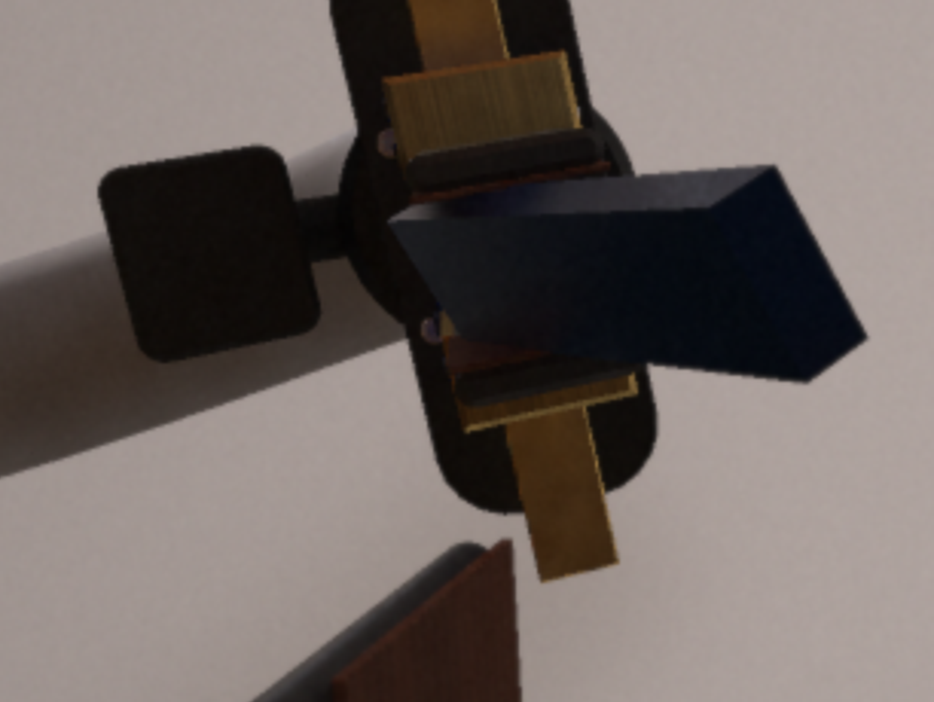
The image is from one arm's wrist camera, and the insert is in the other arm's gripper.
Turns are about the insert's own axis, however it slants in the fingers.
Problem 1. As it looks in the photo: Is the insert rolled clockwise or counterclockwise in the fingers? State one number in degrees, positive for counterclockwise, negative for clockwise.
19

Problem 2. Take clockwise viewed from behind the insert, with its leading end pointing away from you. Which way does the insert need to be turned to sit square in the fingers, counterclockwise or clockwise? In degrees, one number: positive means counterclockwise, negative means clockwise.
19

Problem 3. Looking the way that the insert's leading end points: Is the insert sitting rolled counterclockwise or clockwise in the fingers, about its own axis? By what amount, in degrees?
Clockwise, 19°
